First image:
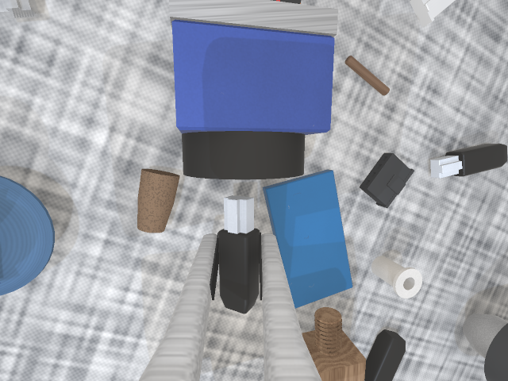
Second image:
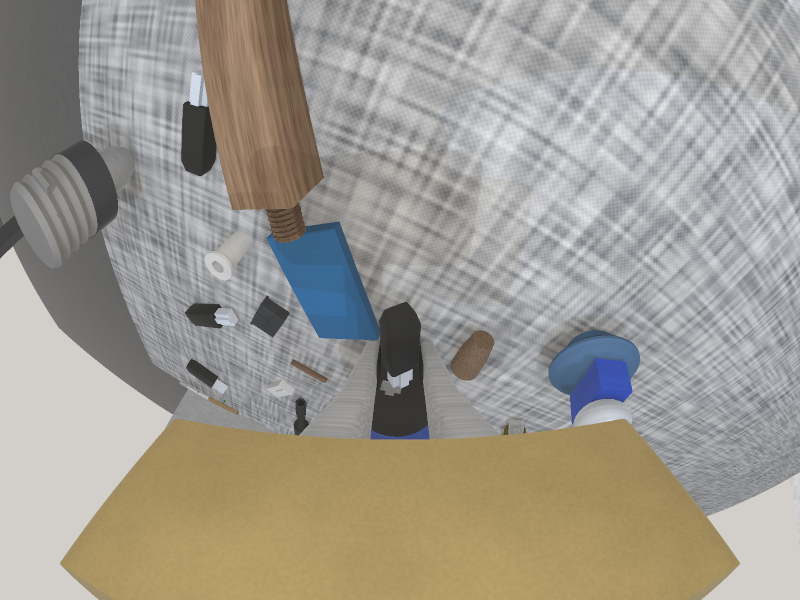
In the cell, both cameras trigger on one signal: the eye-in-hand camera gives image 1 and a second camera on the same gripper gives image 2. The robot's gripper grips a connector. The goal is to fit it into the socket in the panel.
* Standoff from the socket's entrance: 10.6 mm
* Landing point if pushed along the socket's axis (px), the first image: (238, 173)
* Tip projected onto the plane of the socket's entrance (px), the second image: (399, 389)
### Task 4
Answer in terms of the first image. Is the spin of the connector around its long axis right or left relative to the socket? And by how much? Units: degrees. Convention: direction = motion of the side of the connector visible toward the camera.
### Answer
41° left
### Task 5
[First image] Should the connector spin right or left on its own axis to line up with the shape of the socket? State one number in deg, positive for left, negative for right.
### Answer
-41
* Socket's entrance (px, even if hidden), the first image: (249, 173)
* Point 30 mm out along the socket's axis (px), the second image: (390, 355)
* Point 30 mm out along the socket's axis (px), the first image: (250, 238)
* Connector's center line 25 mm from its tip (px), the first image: (239, 251)
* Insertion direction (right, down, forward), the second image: [0.00, 0.72, 0.69]
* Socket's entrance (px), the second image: (391, 386)
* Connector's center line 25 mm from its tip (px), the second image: (399, 351)
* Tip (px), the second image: (399, 379)
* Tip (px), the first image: (238, 197)
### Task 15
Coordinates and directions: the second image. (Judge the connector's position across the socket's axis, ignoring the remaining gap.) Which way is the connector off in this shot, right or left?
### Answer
It's off to the right.
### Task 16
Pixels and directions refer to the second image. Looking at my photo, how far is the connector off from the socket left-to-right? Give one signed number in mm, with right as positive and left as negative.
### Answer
+4.9 mm
